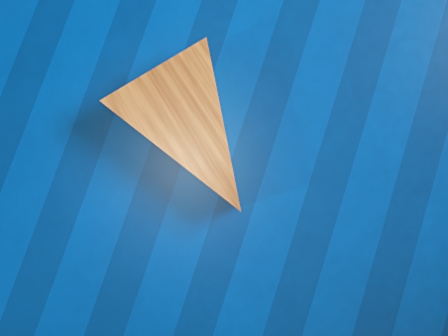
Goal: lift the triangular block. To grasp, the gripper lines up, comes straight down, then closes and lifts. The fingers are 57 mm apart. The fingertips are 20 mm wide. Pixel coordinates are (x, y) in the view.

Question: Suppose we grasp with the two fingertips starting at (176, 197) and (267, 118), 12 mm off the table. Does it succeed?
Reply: Yes.
